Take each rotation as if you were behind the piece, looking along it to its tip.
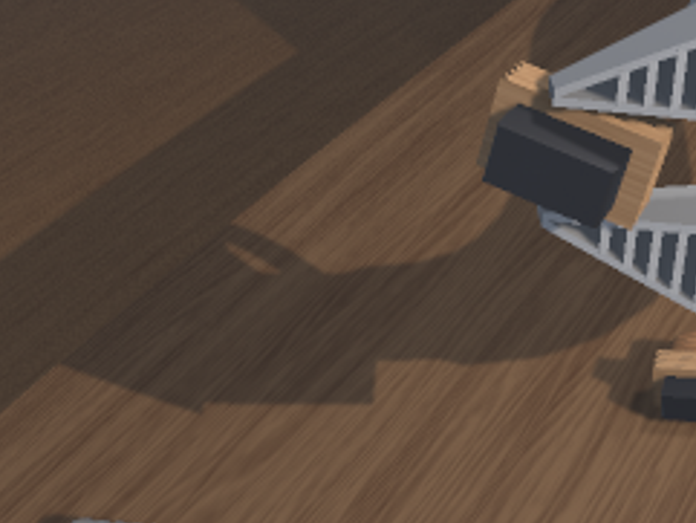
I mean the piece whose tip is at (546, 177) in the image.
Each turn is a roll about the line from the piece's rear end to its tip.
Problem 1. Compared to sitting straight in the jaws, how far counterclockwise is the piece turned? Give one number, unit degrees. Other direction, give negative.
11

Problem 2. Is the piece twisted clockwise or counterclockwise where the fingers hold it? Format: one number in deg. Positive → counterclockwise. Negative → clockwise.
11
